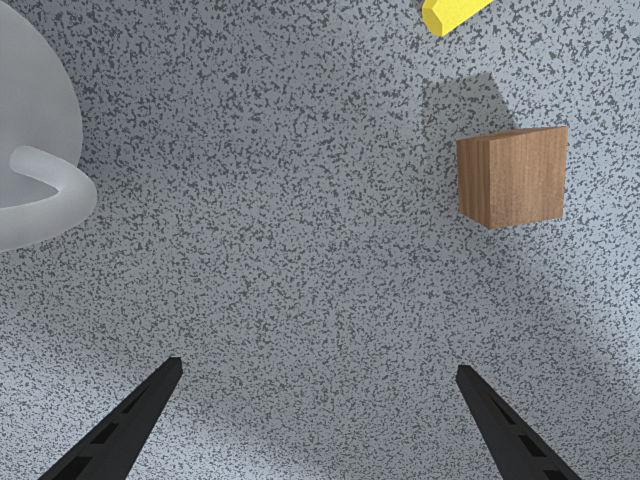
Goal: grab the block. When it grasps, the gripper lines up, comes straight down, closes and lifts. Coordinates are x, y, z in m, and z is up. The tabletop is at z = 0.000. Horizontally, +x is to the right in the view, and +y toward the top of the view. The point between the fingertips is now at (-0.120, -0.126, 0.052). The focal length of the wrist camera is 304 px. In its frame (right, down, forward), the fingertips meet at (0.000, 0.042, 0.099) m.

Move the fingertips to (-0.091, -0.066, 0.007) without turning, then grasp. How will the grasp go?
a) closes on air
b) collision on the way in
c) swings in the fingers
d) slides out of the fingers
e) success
b

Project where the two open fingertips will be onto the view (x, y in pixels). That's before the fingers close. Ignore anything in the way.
(280, 162) and (503, 167)

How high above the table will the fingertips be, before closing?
0.007 m
